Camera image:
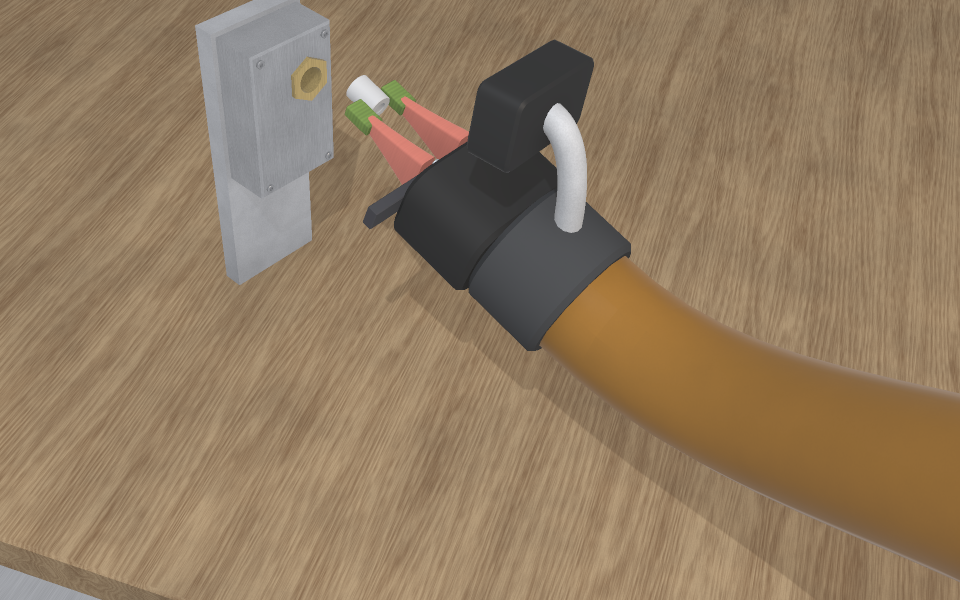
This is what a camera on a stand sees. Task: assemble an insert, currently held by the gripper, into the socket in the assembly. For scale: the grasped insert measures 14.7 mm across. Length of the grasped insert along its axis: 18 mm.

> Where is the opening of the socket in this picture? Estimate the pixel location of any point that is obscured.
(311, 79)
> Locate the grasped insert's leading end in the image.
(356, 86)
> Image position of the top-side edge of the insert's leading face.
(365, 75)
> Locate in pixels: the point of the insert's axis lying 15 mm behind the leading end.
(376, 104)
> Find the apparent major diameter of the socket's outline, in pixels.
28 px
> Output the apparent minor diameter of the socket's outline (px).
18 px
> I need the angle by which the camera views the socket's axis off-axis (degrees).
50.9°
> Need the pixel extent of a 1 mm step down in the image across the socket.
1.8
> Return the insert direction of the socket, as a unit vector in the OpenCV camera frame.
[-0.75, -0.50, 0.43]
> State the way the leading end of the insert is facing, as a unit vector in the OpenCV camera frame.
[-0.70, -0.69, 0.18]
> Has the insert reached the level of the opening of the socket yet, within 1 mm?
No
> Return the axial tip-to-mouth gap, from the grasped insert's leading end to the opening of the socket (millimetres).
36 mm
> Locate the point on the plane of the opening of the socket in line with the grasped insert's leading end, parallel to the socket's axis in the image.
(310, 58)
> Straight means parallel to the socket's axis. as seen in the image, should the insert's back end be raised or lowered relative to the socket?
it should be raised.
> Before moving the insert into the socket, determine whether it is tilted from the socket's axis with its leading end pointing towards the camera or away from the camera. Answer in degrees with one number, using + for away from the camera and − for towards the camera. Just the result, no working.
-13.7
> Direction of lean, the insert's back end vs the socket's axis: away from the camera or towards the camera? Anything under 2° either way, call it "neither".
Away
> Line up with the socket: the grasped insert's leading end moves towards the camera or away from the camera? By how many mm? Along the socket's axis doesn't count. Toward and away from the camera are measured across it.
Away, 9 mm
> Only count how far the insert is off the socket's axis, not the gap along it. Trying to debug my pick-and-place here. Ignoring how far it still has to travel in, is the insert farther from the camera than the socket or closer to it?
Closer
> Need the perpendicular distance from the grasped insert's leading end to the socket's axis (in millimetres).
13 mm
